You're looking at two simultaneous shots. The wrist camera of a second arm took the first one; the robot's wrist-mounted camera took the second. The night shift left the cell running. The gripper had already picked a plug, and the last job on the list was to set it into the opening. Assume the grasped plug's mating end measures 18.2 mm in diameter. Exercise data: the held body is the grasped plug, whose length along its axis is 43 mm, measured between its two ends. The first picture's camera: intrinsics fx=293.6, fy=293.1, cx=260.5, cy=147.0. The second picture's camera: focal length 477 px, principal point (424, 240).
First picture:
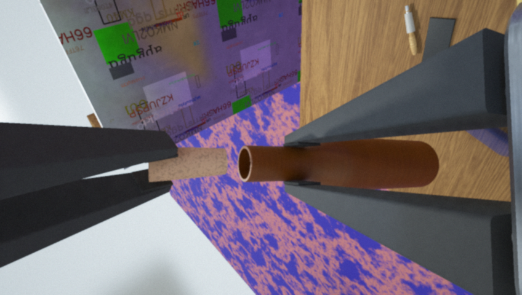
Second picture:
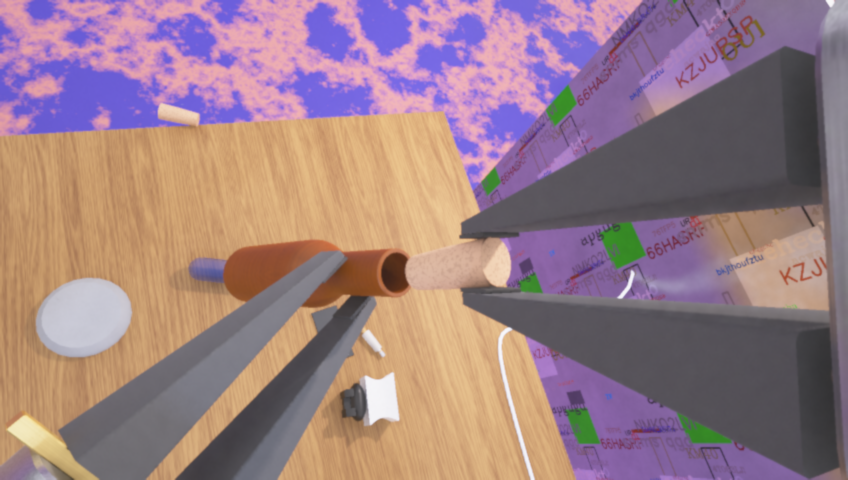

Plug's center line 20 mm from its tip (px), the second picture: (451, 267)
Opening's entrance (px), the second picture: (397, 272)
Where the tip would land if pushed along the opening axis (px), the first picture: (243, 161)
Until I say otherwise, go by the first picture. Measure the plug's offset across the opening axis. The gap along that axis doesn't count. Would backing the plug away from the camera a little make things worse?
Yes
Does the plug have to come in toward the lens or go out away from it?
in
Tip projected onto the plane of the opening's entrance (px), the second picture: (400, 272)
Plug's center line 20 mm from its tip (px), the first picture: (190, 162)
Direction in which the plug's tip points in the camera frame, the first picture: [0.94, -0.03, 0.35]
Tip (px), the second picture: (418, 272)
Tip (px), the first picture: (224, 161)
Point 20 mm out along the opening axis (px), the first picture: (212, 163)
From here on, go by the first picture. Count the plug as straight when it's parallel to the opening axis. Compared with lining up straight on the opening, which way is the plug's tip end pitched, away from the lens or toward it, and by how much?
Toward the lens, 5°
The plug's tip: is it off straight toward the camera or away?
Toward, by 5°.
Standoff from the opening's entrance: 12.1 mm
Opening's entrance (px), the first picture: (244, 163)
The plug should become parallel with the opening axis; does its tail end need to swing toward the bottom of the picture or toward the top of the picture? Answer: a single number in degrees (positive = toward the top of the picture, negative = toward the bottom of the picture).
3
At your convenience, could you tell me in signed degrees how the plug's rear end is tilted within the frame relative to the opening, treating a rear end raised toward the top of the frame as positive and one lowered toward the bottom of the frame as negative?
-3°
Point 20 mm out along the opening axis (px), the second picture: (427, 272)
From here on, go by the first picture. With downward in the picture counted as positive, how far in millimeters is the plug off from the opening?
-1.4 mm
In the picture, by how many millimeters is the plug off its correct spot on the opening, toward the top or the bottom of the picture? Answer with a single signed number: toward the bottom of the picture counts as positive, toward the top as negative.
-1.4 mm
